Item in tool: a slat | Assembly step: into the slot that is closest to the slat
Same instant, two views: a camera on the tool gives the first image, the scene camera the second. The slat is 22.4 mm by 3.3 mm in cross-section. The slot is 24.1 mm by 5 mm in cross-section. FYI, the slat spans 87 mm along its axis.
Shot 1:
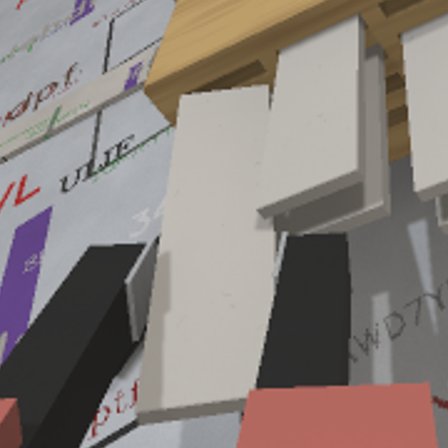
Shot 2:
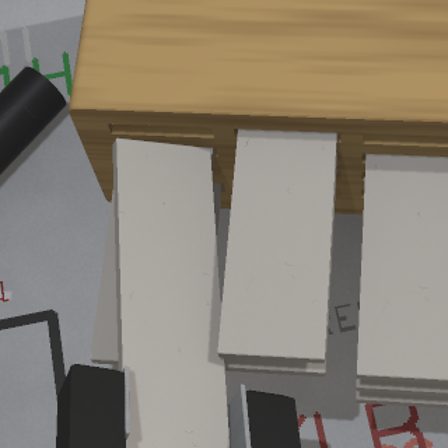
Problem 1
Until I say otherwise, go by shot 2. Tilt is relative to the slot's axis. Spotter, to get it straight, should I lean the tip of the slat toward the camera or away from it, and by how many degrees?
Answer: Toward the camera, 2°
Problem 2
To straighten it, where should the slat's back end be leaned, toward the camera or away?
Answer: It should be leaned away from the camera.
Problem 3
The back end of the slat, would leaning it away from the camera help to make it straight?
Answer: Yes
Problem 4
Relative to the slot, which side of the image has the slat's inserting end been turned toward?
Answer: Left
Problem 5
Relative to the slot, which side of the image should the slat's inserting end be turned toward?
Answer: Right
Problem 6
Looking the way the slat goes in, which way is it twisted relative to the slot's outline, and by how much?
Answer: Clockwise, 25°
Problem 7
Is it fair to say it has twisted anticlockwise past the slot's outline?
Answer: No
